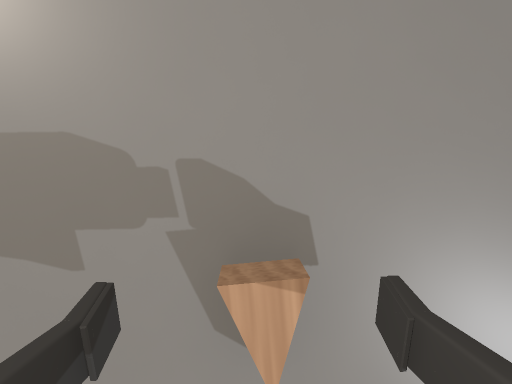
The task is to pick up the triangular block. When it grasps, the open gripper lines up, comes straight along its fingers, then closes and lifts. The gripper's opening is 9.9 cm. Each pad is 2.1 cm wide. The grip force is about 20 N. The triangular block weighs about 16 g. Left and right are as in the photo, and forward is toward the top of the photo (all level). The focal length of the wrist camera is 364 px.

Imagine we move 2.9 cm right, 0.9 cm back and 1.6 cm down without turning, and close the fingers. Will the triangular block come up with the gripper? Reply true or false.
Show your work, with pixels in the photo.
Open fingertips: [200, 312] and [429, 306]
Their height above the table: 1.6 cm
Way in: clear.
The fingers overlap it by 1.8 cm from their tips.
Width at the pads: 3.3 cm
Once gripped, the pads press on it head-on.
Weight: about 16 g
Center of mass: [264, 307]
The pads can hold that.
Answer: true
